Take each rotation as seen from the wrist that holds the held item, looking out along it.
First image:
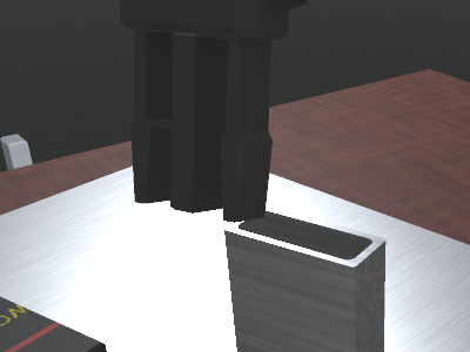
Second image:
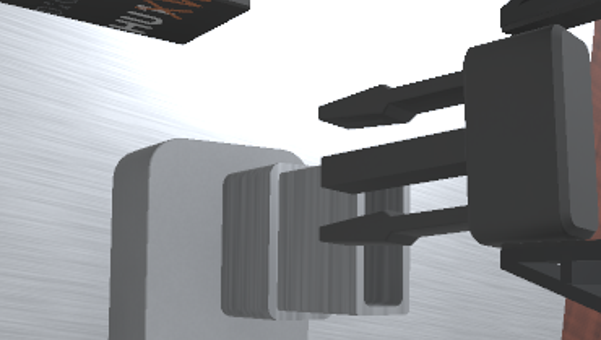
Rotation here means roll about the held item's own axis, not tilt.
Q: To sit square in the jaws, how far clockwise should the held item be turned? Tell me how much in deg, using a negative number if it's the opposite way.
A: -3
